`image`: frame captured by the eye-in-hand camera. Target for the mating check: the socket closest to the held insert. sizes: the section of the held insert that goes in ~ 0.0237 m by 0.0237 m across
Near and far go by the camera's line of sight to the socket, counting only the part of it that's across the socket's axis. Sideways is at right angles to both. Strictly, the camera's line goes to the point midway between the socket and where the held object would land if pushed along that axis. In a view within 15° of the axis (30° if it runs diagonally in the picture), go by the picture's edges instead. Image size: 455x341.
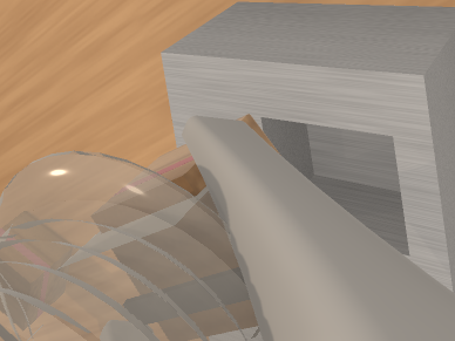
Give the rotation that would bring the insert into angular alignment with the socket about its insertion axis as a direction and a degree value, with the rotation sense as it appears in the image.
clockwise 32 deg
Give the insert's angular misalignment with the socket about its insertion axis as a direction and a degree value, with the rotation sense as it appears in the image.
anticlockwise 32 deg
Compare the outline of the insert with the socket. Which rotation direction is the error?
Counterclockwise
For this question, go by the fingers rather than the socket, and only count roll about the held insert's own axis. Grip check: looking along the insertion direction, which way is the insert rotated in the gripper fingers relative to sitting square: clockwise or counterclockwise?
Clockwise
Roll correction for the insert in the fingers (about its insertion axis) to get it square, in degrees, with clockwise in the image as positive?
-30°
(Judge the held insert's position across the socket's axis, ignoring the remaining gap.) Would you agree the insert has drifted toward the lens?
Yes
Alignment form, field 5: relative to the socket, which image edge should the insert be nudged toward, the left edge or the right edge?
Right edge
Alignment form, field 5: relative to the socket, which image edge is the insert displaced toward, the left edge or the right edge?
Left edge
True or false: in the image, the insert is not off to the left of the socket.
False
